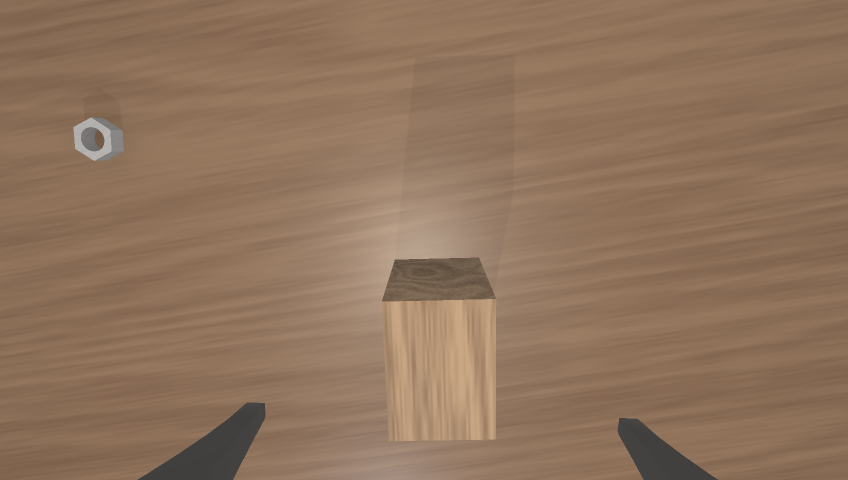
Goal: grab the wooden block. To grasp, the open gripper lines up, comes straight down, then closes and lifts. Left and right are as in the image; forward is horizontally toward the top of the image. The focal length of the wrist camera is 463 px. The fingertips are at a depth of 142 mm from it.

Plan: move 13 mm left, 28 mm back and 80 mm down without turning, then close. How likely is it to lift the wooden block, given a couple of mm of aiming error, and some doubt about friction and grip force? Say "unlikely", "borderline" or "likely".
likely

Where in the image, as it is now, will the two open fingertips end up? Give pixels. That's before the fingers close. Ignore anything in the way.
[300, 368] and [522, 377]

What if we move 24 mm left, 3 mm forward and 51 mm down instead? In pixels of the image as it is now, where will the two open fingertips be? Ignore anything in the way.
[249, 333] and [511, 344]

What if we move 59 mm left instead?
[75, 407] and [425, 422]

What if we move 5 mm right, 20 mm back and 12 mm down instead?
[297, 442] and [614, 455]

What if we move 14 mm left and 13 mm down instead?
[238, 387] and [561, 400]
